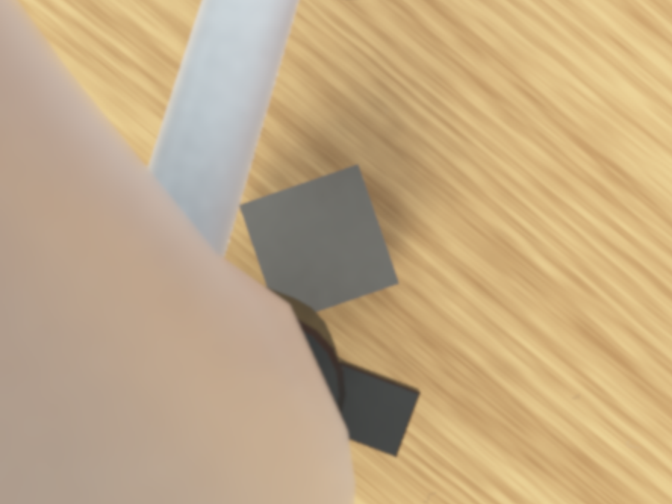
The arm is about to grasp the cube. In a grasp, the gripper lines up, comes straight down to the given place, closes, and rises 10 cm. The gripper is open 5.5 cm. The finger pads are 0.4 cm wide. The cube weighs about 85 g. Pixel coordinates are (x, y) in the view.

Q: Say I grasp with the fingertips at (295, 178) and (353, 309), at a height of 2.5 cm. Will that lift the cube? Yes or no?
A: Yes
